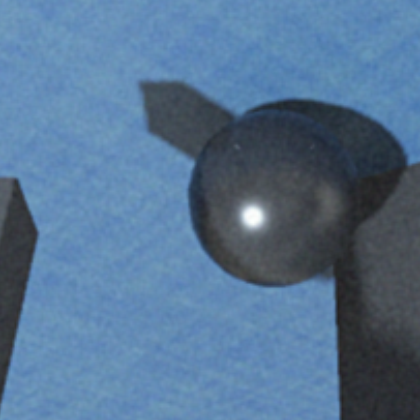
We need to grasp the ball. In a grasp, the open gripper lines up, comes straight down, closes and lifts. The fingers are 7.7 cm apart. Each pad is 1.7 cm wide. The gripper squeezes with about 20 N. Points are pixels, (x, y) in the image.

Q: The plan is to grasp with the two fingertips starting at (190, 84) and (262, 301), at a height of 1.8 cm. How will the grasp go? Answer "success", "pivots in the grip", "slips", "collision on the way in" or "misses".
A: success
